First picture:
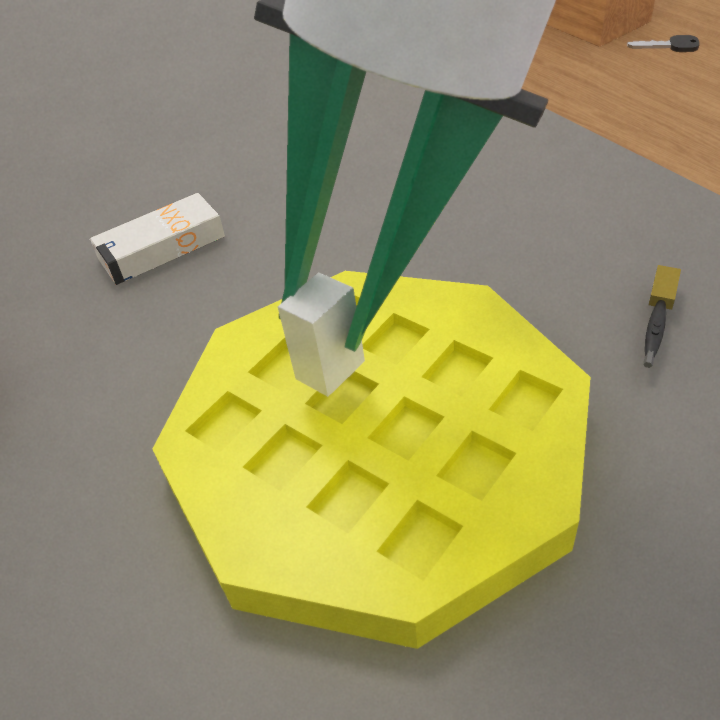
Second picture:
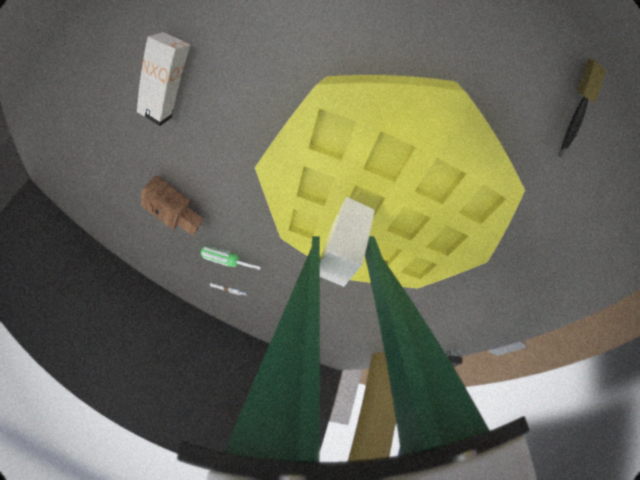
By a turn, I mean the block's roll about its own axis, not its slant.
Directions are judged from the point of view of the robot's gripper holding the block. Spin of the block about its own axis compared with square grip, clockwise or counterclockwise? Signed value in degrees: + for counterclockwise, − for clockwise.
-16.4
